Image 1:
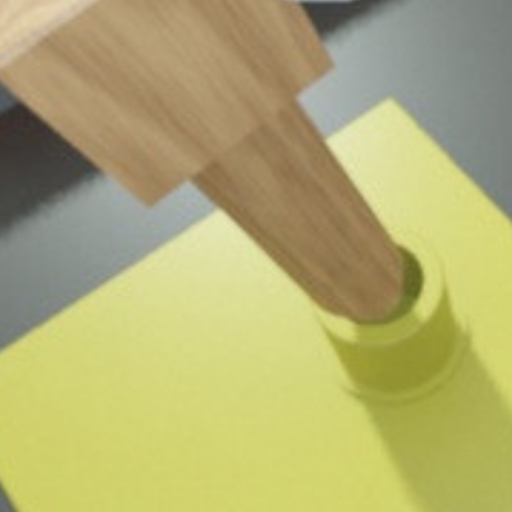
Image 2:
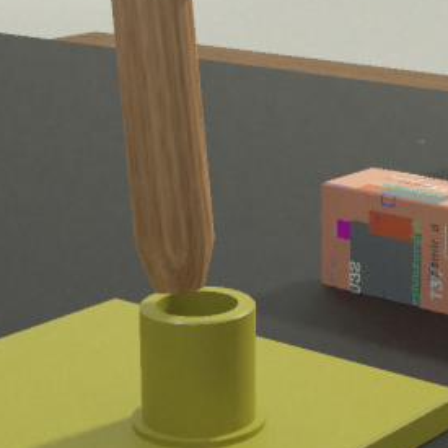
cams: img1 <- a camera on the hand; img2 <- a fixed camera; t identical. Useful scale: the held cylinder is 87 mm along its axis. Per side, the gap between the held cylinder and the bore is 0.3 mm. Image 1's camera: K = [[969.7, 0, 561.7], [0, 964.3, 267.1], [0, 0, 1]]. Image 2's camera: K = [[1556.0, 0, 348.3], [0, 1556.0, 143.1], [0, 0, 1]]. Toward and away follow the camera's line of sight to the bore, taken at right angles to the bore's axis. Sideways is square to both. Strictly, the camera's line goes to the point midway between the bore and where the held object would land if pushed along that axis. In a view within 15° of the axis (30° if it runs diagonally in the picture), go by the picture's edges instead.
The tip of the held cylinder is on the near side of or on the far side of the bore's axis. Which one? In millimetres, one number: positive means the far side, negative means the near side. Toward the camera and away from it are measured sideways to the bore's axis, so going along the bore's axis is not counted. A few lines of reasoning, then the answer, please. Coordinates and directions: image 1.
Image 1: tip at (372, 292), bore at (376, 282)
Image 2: tip at (179, 288), bore at (197, 303)
Let g be the gap along the axis, d the offset away from image 1's camera, and s the offset to the right in image 1
s ≈ -1.2 mm
In image 1 it looks -1.4 mm out along the axis: 0.46 g + 0.89 d + 0.01 s = -1.4
In image 2 it looks 2.9 mm out along the axis: 0.95 g + 0.16 d - 0.27 s = 2.9
Solving: g = 3.3 mm, d = -3.2 mm
Answer: -3.2
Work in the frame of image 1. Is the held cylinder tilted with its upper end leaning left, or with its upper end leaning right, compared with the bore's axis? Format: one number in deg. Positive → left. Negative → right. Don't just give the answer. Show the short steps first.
Tip at (372, 292)
50 mm back along its center line: (240, 135)
If it were straight, that would be at (300, 111)
The difference has a component of 64.4 px left
At about 8.93 px/mm, that's 64.4 / 8.93 = 7.2 mm
Its upper end leans asin(7.2 / 50) = 8° that way, so its tip points right
Answer: 8
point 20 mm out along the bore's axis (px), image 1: (354, 224)
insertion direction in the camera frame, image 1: [-0.01, 0.44, 0.90]
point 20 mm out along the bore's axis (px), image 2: (195, 204)
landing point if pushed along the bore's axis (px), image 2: (179, 305)
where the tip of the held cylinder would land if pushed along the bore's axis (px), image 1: (375, 301)
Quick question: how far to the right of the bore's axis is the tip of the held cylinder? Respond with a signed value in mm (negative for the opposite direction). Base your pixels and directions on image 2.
-3.4
